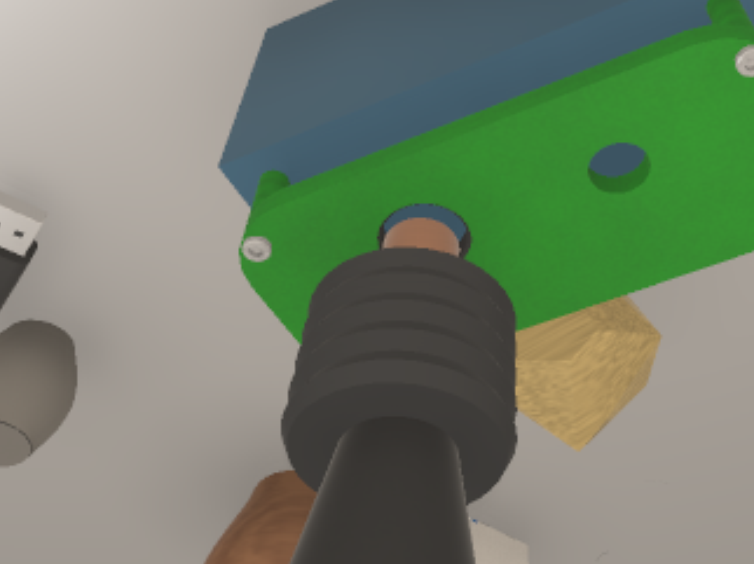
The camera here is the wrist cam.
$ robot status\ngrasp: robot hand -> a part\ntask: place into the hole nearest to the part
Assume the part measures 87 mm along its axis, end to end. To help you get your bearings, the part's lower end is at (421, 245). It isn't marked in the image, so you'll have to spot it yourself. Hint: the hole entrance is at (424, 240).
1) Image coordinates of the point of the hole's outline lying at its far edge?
(423, 271)

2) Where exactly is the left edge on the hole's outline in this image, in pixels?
(381, 238)

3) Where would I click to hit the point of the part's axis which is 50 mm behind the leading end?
(387, 546)

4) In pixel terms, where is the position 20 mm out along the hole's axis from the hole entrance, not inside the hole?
(420, 334)

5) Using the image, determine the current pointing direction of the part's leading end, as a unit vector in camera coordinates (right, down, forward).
[-0.01, -0.60, 0.80]

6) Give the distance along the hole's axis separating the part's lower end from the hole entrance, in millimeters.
1.4 mm

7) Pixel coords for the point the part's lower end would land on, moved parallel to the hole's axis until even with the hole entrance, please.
(422, 239)

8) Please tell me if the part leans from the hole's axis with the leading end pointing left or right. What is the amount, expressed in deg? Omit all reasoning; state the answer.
Right, 3°

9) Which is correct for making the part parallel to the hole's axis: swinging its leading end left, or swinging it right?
Left

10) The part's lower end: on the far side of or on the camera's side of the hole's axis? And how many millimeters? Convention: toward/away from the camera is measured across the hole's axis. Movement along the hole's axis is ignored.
Camera's side, 0.1 mm

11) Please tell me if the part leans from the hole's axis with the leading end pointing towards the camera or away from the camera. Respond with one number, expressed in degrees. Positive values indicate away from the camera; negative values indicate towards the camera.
-1

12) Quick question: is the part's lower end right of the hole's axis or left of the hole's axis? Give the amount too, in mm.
Left, 0.4 mm
